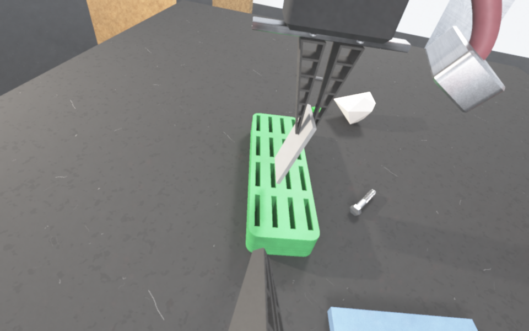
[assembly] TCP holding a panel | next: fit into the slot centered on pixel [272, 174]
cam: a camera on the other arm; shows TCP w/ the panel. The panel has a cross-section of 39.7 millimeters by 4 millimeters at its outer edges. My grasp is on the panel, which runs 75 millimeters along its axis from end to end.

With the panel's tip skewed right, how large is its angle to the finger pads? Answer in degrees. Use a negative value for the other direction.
-15

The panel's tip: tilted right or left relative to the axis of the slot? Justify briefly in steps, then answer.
Tip at [277, 170]
50 mm back along its center line: [298, 136]
If it were straight, that would be at [285, 133]
The difference has a component of 13.1 px right
At about 1.04 px/mm, that's 13.1 / 1.04 = 12.6 mm
Its top leans asin(12.6 / 50) = 15° that way, so its tip points left
=> left

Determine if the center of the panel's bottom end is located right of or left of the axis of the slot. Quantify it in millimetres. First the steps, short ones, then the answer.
Tip at [277, 170], slot at [272, 174]
Gap along the axis ≈ 25.1 mm
Pushed straight in, it lands at [273, 186]
Its miss has a component of 2.8 px right
Scale that way ≈ 0.85 px/mm
Offset = 2.8 / 0.85 = 3.3 mm
=> right, 3.3 mm

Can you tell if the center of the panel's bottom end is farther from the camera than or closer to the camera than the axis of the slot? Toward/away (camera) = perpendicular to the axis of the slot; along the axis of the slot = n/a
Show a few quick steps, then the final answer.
Tip at [277, 170], slot at [272, 174]
Gap along the axis ≈ 25.1 mm
Pushed straight in, it lands at [273, 186]
Its miss has a component of 11.1 px closer to the camera
Scale that way ≈ 0.6 px/mm
Offset = 11.1 / 0.6 = 18.5 mm
=> closer

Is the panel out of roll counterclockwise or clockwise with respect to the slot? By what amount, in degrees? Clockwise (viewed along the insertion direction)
0°
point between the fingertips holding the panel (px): [303, 133]
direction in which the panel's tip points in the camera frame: [-0.39, 0.67, 0.63]
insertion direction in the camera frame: [-0.14, 0.73, 0.67]
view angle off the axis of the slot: 47°
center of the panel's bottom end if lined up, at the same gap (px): [276, 159]
